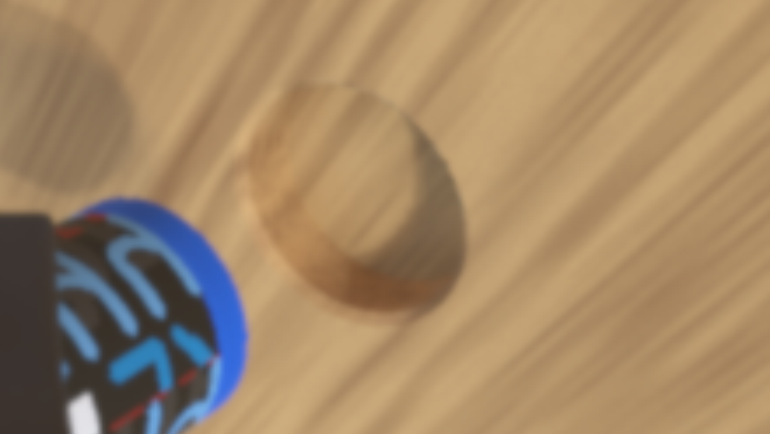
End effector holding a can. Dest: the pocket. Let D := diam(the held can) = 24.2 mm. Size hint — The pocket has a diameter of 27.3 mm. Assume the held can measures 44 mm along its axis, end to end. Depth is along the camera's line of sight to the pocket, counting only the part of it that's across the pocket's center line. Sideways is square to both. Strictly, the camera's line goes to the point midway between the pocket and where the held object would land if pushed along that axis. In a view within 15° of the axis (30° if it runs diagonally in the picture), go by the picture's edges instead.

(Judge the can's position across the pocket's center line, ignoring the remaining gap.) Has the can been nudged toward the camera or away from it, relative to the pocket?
Away from it

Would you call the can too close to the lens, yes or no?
No

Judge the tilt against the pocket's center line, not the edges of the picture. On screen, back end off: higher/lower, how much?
Higher, 4°

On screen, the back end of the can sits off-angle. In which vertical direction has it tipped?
Up

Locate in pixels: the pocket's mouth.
(344, 207)

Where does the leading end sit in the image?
(159, 303)

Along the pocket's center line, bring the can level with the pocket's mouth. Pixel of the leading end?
(304, 194)

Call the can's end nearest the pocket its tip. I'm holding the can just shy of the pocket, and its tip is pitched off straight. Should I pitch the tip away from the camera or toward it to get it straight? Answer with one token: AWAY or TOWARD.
TOWARD

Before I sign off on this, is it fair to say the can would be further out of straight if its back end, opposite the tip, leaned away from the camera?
No

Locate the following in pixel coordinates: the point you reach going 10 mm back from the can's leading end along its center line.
(97, 341)

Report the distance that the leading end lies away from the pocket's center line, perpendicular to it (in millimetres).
5.2 mm
